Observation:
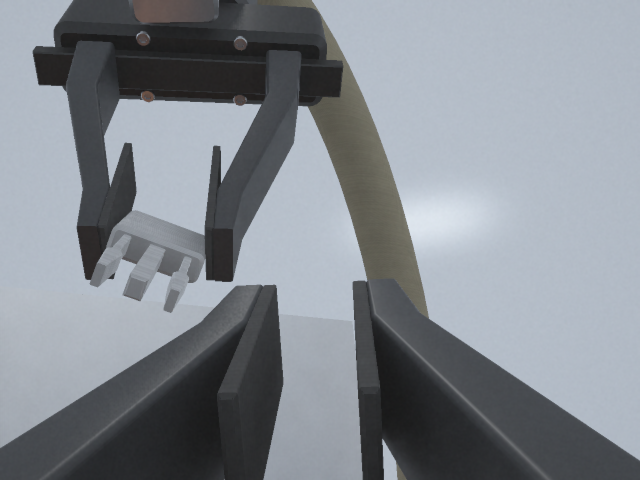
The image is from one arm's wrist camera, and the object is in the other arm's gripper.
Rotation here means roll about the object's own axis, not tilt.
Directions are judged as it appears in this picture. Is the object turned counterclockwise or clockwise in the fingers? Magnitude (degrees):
Clockwise, 20°
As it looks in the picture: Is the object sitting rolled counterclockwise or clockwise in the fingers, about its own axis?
Clockwise
